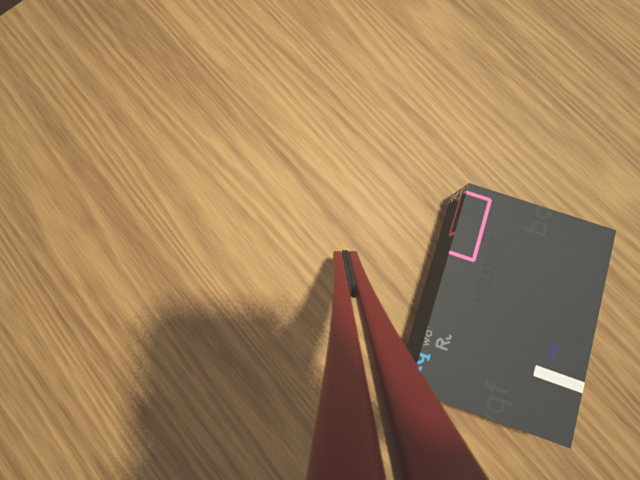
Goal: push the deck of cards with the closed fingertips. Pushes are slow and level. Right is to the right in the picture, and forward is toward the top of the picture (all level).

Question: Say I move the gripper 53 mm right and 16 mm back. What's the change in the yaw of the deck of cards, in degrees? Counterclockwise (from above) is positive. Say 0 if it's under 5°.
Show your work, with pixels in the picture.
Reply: The push goes from (344, 255) to (461, 290).
In the picture, it goes mostly right.
The center of mass is at (503, 305).
The push's line passes through the center of mass.
Pushing right, through the center of mass, slides it with almost no turn.
Answer: 0
